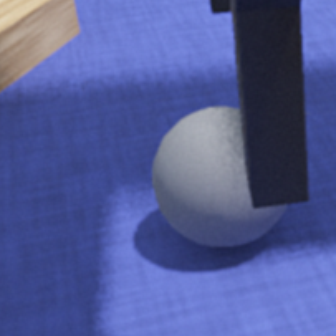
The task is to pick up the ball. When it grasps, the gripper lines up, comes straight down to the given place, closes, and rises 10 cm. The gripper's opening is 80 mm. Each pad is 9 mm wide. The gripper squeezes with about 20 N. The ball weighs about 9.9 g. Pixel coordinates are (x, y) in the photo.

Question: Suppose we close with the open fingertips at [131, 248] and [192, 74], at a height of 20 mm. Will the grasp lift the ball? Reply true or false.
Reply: false
